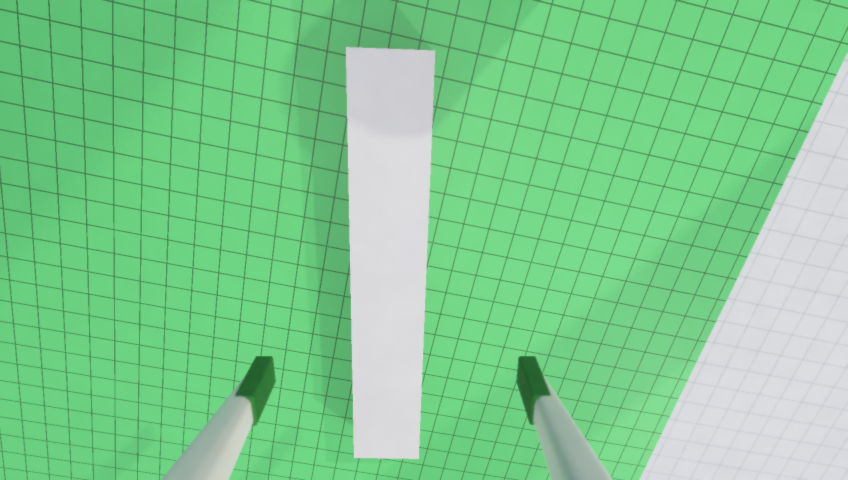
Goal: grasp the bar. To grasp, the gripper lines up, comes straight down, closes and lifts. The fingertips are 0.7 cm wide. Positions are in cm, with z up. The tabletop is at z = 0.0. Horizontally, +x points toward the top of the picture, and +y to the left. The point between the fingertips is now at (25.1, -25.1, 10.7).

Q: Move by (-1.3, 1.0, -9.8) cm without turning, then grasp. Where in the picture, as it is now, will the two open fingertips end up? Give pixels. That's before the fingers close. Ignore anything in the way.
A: (311, 273) and (457, 273)

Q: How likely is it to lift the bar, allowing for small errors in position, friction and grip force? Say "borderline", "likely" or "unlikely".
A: likely

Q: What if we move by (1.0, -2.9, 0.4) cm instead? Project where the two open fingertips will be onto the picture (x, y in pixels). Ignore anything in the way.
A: (367, 344) and (620, 345)

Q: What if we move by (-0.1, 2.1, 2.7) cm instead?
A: (159, 438) and (452, 437)

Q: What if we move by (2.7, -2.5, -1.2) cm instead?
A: (358, 269) and (595, 270)

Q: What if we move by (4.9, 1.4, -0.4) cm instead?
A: (207, 207) and (474, 208)
